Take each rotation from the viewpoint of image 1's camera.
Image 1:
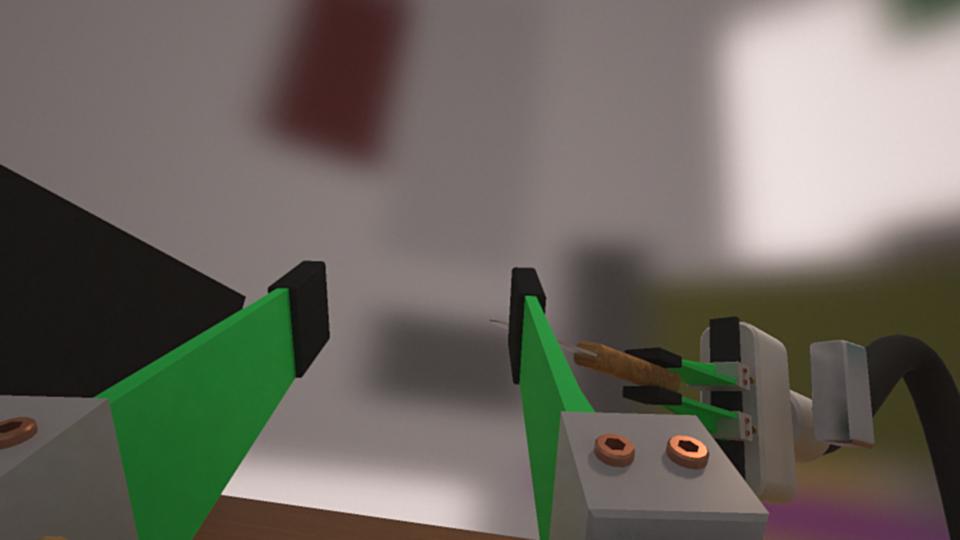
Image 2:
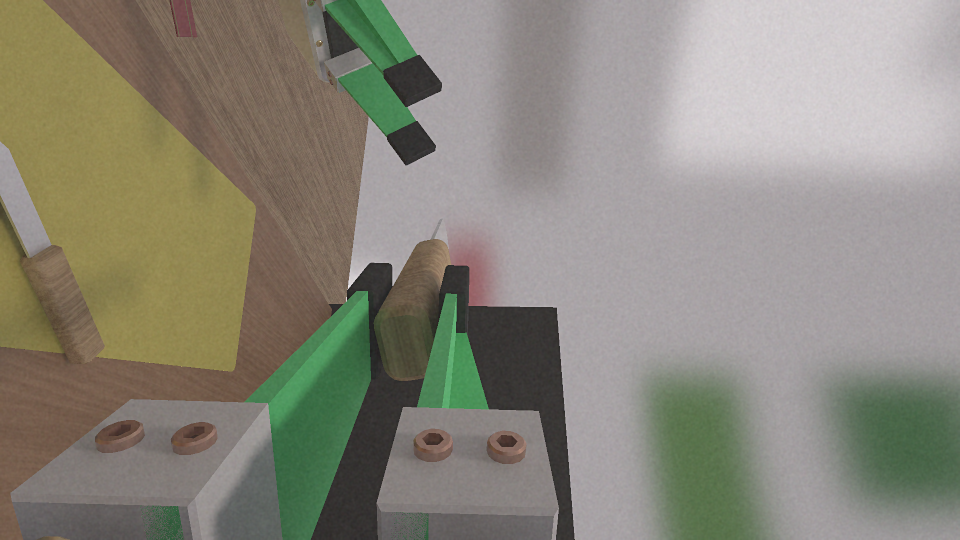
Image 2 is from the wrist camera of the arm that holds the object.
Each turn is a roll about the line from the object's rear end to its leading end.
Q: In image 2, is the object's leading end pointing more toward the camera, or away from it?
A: away

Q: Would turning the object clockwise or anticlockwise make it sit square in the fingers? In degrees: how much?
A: 11° anticlockwise
